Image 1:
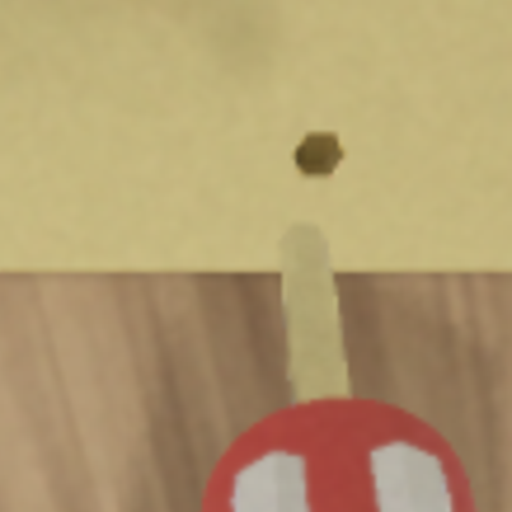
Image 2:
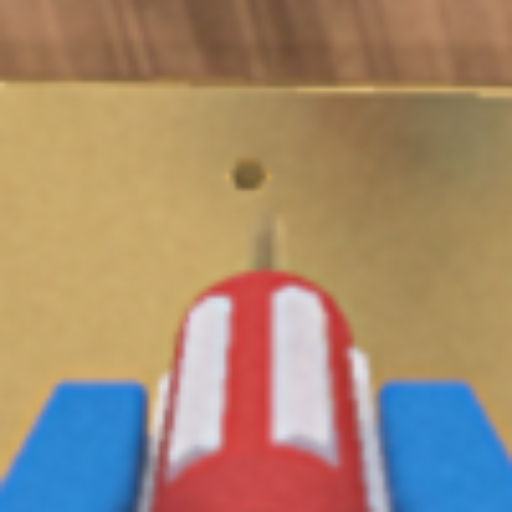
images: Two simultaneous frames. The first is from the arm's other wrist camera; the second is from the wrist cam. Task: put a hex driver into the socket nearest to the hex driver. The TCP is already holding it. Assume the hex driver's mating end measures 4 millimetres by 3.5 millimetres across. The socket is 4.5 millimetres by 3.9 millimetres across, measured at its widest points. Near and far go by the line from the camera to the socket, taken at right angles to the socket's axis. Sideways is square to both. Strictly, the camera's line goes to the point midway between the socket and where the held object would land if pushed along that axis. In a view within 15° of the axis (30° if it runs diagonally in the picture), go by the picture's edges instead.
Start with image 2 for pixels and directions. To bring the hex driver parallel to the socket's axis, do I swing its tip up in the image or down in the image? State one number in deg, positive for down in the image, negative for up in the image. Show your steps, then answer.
Tip at [266, 226]
50 mm back along its center line: [264, 371]
If it were straight, that would be at [221, 342]
The difference has a component of 29.1 px down in the image
At about 10.82 px/mm, that's 29.1 / 10.82 = 2.7 mm
Its rear end leans asin(2.7 / 50) = 3° that way, so its tip points up in the image
So: 3

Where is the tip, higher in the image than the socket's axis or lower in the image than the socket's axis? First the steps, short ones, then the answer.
Tip at [266, 226], socket at [248, 176]
Gap along the axis ≈ 21.8 mm
Pushed straight in, it lands at [280, 190]
Its miss has a component of 13.9 px down in the image
Scale that way ≈ 7.8 px/mm
Offset = 13.9 / 7.8 = 1.8 mm
So: Lower

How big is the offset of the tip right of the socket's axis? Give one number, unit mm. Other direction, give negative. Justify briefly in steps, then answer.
Tip at [266, 226], socket at [248, 176]
Gap along the axis ≈ 21.8 mm
Pushed straight in, it lands at [280, 190]
Its miss has a component of 32.1 px right
Scale that way ≈ 7.87 px/mm
Offset = 32.1 / 7.87 = 4.1 mm
So: 4.1
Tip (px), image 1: [303, 242]
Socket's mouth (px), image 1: [319, 157]
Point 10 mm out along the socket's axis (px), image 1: [333, 203]
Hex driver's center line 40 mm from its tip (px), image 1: [330, 475]
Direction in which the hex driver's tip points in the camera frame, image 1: [0.11, -0.53, 0.84]
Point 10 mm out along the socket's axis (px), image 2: [241, 191]
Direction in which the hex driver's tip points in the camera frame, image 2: [0.01, -0.33, 0.94]
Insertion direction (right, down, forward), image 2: [0.08, -0.28, 0.96]
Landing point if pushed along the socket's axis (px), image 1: [274, 138]
